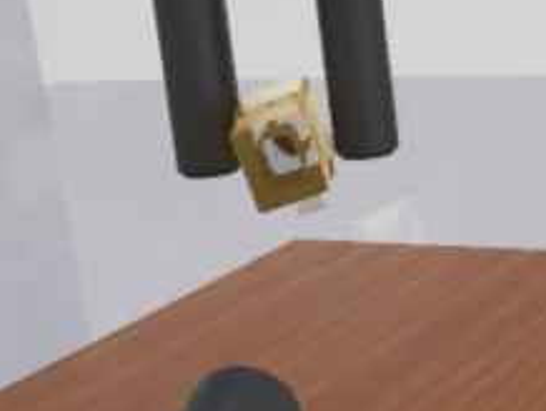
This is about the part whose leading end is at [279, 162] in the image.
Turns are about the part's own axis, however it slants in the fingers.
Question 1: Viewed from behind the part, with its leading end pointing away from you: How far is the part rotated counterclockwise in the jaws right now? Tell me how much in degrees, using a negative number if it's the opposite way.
-13
